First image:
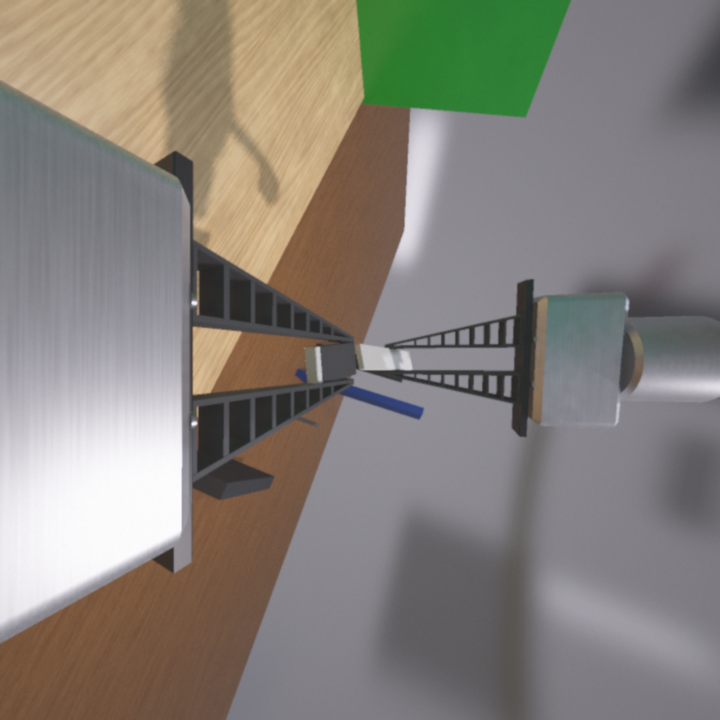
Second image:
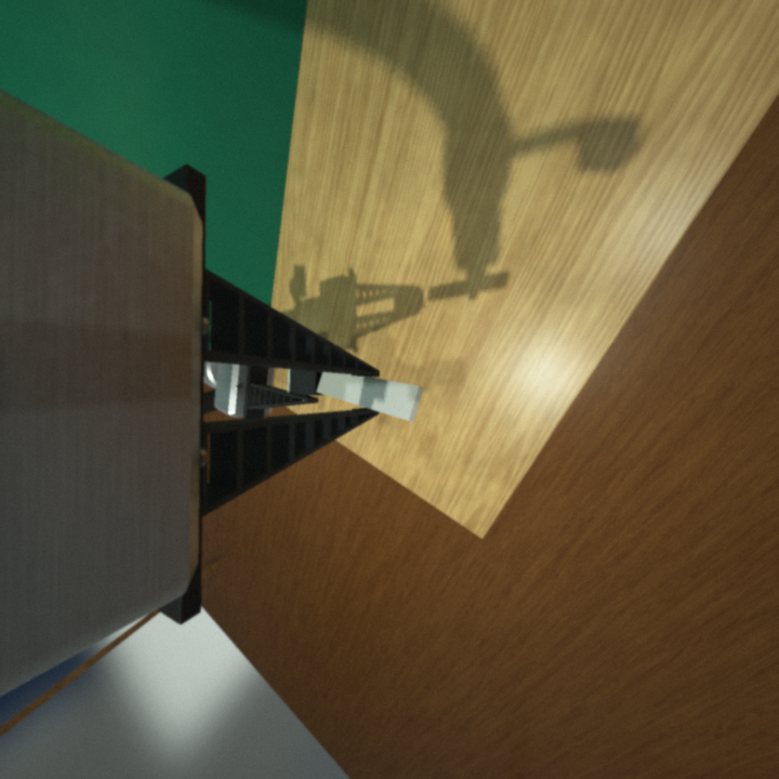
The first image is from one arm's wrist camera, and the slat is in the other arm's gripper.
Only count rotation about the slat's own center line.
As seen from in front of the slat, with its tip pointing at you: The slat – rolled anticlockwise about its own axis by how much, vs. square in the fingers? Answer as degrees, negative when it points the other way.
15

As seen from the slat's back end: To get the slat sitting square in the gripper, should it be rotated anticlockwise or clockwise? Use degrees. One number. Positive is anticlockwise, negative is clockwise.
15

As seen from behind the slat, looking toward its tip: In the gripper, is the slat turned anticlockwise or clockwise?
Clockwise

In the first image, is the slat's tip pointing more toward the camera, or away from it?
Toward
